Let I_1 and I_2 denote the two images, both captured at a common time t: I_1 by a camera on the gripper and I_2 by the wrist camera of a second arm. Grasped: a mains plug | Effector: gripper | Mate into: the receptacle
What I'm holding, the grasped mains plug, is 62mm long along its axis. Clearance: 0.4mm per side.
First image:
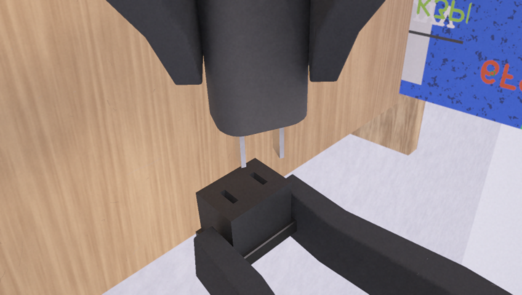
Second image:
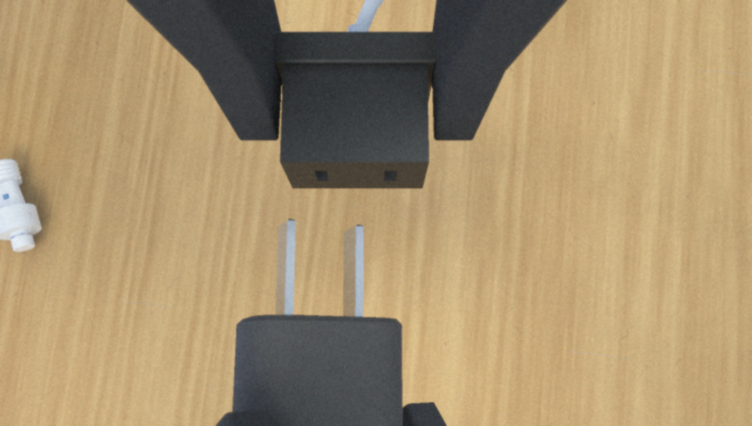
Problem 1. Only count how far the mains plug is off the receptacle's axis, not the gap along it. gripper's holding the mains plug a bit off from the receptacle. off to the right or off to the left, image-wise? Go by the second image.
to the left
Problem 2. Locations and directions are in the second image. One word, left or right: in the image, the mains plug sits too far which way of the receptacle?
left
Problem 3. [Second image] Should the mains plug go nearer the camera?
No
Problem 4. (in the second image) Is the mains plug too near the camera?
Yes
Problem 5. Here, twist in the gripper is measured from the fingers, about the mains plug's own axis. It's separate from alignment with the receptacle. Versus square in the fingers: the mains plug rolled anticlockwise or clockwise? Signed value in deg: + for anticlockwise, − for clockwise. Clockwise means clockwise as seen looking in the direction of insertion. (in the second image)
19.9
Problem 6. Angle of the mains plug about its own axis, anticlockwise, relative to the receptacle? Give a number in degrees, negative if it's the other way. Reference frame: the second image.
-22.8
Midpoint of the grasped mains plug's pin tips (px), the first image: [259, 157]
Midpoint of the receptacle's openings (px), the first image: [243, 187]
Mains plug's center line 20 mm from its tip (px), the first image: [257, 104]
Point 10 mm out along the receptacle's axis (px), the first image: [242, 163]
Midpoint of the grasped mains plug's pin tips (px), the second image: [320, 224]
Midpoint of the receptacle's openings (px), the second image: [356, 176]
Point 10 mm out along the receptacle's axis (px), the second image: [355, 228]
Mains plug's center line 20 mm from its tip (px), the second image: [318, 337]
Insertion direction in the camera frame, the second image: [0.00, -0.98, 0.22]
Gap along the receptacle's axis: 9.5 mm
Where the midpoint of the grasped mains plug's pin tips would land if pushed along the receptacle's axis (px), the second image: [321, 174]
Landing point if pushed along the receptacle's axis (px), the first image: [260, 180]
